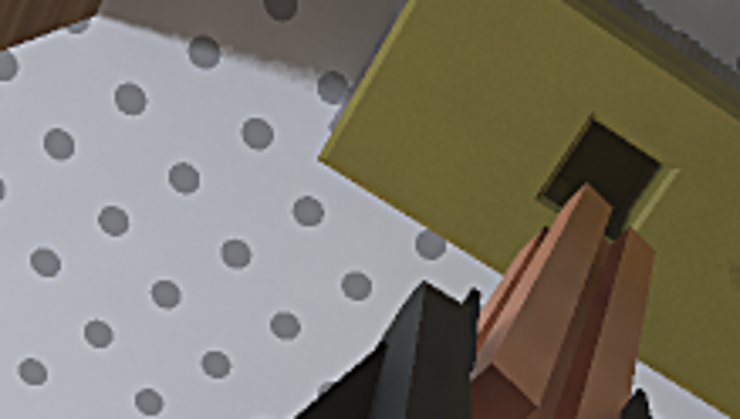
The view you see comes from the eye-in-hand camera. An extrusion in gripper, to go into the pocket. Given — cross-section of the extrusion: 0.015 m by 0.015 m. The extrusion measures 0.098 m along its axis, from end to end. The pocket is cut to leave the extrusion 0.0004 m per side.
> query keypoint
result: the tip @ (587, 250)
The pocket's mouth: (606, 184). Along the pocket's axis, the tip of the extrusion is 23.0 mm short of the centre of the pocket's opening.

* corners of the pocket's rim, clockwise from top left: (594, 120), (671, 171), (618, 246), (542, 197)
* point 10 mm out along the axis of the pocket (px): (607, 199)
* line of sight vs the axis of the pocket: 14 degrees
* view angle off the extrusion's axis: 13 degrees
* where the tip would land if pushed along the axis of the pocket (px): (588, 211)

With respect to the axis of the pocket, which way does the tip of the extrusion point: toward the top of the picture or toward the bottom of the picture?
down

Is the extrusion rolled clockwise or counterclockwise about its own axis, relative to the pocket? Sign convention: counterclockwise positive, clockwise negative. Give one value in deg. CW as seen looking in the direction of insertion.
-11

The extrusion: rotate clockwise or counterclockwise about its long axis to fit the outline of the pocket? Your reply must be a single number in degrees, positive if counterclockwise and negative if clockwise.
11

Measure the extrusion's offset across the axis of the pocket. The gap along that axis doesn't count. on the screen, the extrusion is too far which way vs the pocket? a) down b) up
a

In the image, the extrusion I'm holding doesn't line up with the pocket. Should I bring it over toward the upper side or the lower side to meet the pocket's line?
upper

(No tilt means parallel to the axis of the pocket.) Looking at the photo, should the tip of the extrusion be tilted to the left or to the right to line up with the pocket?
To the left.

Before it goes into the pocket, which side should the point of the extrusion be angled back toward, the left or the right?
It should be angled back toward the left.
